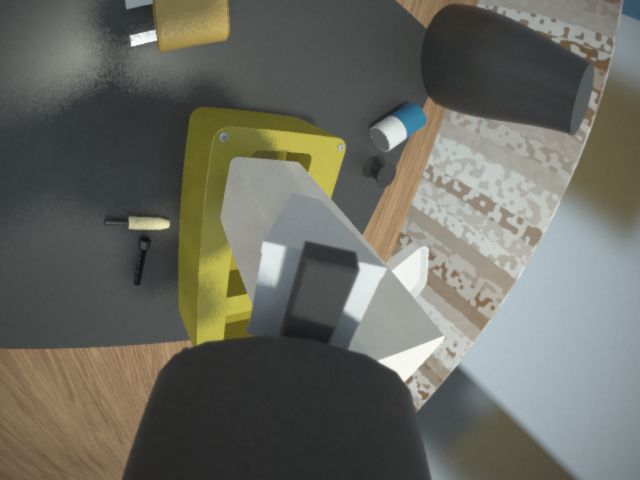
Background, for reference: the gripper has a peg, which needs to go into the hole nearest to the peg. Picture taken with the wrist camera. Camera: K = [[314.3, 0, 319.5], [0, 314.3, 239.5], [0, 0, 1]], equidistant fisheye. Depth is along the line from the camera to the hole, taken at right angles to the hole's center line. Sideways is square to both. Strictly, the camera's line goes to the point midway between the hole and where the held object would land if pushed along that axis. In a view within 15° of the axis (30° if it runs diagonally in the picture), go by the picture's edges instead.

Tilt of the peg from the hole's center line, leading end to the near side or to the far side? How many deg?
2° to the far side
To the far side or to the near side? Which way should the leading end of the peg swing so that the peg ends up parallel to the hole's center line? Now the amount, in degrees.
2° to the near side
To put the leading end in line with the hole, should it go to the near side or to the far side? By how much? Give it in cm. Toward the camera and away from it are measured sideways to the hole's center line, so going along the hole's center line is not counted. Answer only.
1.45 cm to the far side
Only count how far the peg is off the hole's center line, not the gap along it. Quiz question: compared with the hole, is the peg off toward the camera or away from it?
Toward it
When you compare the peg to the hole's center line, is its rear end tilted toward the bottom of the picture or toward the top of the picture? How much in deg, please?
8° down
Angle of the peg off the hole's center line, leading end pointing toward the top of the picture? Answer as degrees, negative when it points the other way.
8
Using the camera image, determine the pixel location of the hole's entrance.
(277, 183)
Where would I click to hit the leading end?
(260, 192)
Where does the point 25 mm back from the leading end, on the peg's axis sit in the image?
(275, 219)
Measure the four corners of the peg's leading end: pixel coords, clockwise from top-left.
(231, 156), (302, 162), (284, 222), (219, 222)
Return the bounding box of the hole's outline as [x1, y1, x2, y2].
[241, 149, 313, 215]
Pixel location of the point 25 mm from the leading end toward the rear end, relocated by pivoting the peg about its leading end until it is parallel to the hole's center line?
(282, 215)
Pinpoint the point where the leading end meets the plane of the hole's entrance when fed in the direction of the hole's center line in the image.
(250, 182)
